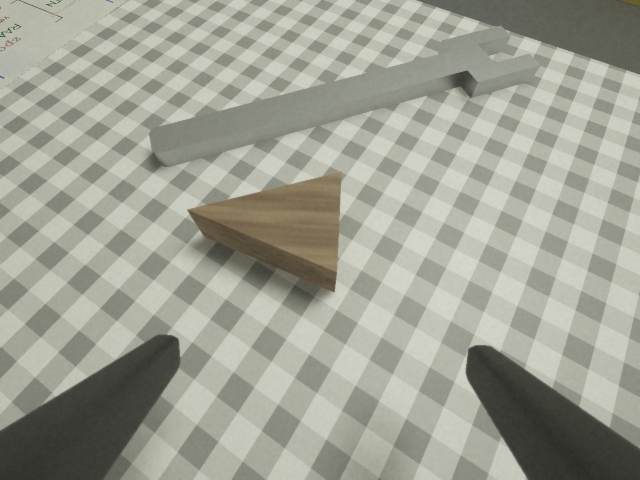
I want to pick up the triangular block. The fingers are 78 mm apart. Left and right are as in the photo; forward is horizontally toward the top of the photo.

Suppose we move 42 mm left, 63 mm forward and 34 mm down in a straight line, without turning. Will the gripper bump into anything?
Yes
